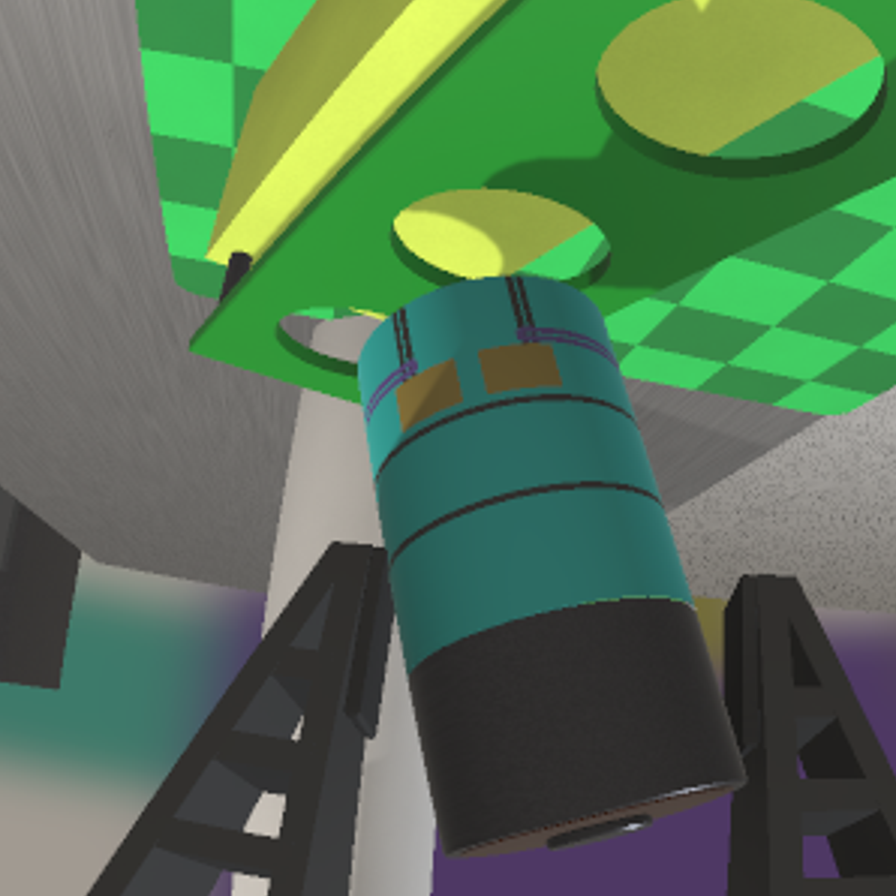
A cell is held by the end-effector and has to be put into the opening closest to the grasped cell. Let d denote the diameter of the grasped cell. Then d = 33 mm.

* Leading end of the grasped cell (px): (482, 354)
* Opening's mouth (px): (499, 250)
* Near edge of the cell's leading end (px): (483, 274)
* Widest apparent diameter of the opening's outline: 223 px
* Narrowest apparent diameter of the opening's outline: 110 px
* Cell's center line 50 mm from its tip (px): (573, 730)
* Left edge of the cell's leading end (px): (357, 369)
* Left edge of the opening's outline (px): (389, 238)
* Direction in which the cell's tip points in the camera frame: [-0.24, -0.83, 0.51]
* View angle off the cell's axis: 56 deg

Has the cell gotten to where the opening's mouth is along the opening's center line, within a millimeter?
No
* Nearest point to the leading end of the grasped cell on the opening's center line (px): (484, 381)
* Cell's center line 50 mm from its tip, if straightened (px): (440, 745)
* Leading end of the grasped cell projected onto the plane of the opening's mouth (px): (499, 217)

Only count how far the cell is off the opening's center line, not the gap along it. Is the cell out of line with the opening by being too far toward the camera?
Yes

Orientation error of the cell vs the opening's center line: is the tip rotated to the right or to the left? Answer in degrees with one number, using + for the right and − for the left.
-16

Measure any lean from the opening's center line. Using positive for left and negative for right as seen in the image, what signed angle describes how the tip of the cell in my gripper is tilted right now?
16°

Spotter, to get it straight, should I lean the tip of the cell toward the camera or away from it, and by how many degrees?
Toward the camera, 12°

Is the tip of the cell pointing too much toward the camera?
No
